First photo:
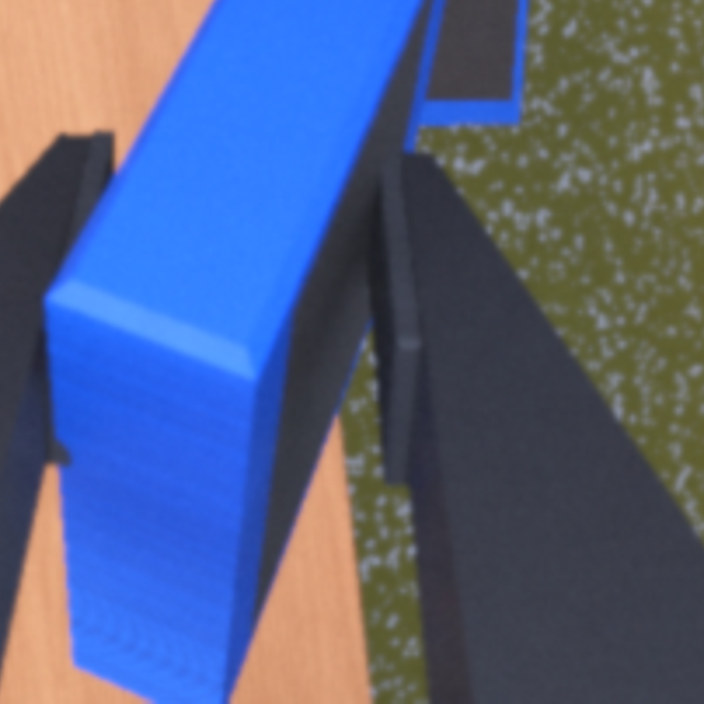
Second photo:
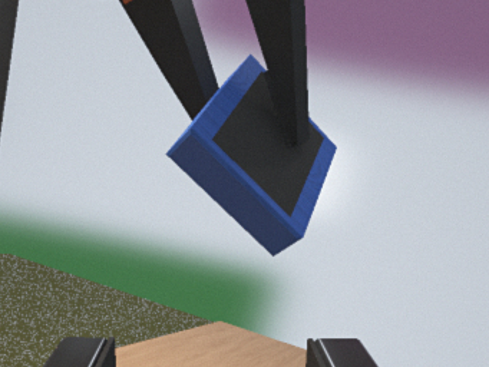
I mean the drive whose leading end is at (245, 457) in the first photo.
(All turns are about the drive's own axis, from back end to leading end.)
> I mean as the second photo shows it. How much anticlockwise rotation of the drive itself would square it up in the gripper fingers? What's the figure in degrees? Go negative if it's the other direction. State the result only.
-19
